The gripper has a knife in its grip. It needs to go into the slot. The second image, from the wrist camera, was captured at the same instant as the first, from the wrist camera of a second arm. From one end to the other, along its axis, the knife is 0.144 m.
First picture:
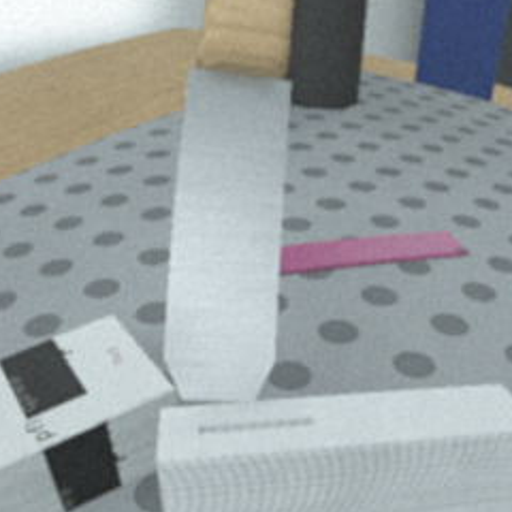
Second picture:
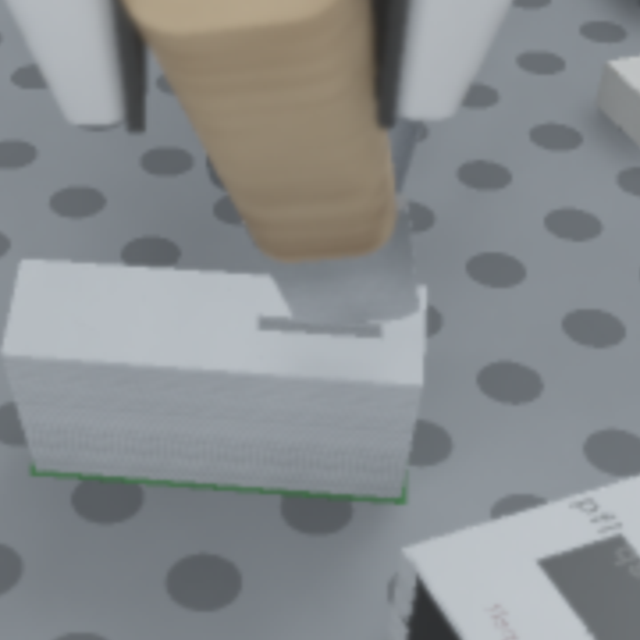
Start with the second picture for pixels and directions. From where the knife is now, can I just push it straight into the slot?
No. Swing the knife's tail end 6° right and 24° to the far side, pivoting on its leading end. Twist it 6° clockwise, as seen from its tail end. Move the knife 7.2 mm left and 1.6 mm to the far side. Then guide it straight in.

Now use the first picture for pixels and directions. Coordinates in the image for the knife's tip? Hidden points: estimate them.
(217,400)

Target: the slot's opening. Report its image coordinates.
(256,425)

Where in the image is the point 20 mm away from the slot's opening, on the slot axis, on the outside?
(252,330)

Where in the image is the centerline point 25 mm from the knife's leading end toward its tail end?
(223,274)

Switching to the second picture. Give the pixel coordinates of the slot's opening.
(319,326)

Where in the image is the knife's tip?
(359,320)

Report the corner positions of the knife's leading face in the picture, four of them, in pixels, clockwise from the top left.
(320,320), (399,314), (399,320), (320,326)

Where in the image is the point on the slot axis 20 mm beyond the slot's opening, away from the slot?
(324,259)

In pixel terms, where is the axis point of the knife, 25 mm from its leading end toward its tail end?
(349,287)

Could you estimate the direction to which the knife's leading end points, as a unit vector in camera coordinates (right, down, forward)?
[0.16, 0.08, 0.98]

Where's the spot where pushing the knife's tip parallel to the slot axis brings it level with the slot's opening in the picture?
(358,337)

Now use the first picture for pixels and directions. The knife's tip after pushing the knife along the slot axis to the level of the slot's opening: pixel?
(219,424)
